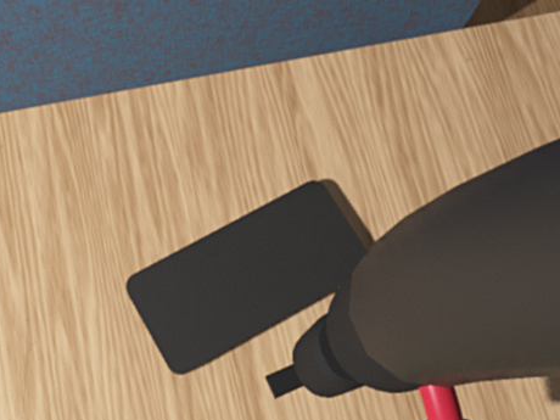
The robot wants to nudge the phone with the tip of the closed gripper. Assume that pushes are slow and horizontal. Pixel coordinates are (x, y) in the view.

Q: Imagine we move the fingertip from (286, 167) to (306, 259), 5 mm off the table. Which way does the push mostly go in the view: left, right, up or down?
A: down

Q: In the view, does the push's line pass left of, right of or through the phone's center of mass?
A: Right of it

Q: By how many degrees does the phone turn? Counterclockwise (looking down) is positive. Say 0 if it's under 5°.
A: -28
